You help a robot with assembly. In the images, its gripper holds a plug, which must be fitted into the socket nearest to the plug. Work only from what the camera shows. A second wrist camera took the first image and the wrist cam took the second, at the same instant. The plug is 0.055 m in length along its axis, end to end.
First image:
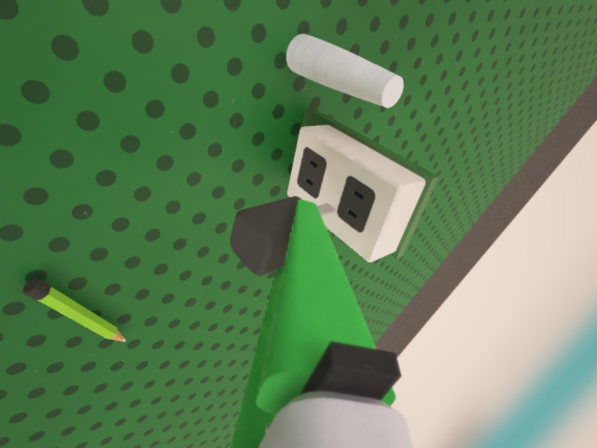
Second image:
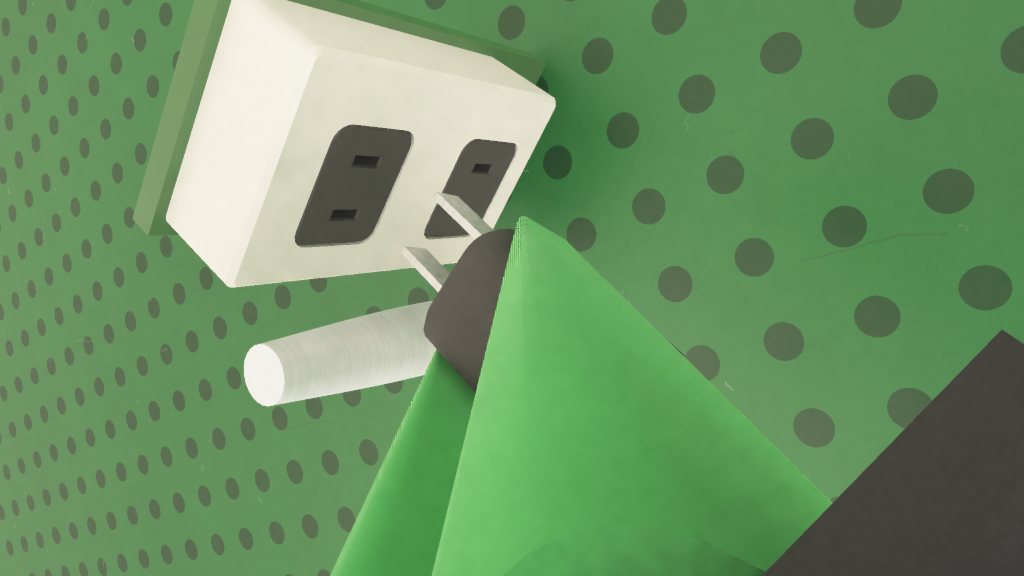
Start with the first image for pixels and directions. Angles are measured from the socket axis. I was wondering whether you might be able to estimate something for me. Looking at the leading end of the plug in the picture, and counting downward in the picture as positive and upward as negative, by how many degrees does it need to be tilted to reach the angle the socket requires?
+2°
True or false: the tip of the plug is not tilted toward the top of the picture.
False
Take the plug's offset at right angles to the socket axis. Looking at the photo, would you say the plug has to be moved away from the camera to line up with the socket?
No
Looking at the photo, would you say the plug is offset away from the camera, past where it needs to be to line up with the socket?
Yes
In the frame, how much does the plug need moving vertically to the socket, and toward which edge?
2.1 mm, toward the top edge
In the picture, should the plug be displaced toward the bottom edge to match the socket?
No
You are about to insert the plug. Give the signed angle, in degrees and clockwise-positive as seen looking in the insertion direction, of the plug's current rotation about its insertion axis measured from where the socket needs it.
+6°
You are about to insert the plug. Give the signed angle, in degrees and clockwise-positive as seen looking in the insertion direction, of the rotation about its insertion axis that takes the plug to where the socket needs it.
-6°
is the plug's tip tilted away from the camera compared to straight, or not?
yes
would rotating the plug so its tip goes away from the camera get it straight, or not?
no
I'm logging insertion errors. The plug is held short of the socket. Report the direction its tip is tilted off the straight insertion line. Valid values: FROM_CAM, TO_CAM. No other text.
FROM_CAM
